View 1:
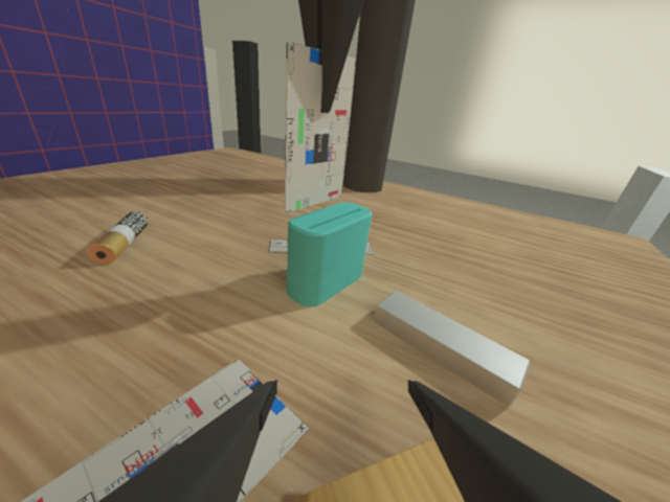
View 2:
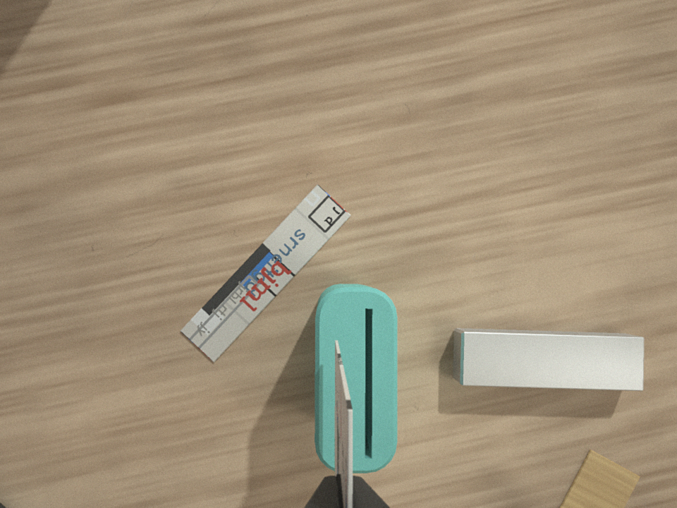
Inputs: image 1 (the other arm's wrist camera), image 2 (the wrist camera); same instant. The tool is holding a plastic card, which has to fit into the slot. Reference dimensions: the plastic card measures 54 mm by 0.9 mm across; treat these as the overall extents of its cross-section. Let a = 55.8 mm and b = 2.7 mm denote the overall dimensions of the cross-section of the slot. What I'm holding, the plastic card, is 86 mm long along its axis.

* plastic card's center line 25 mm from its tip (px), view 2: (338, 441)
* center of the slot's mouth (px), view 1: (337, 217)
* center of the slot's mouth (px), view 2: (368, 383)
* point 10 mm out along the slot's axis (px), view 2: (371, 389)
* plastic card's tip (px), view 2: (335, 416)
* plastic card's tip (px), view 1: (315, 204)
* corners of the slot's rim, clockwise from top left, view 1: (307, 227), (359, 208), (362, 209), (310, 229)
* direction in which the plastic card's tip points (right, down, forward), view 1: [-0.10, 0.87, 0.48]
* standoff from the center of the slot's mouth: 8.2 mm
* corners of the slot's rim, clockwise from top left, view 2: (365, 308), (372, 308), (372, 458), (364, 458)
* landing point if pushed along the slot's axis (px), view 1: (314, 215)
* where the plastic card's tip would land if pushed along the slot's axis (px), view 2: (335, 409)
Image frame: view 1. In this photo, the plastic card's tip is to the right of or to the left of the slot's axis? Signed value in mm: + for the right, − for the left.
-15.9
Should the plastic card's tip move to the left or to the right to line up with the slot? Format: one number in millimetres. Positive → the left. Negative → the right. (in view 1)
-15.9
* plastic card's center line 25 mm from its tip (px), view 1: (317, 166)
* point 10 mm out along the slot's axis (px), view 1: (338, 204)
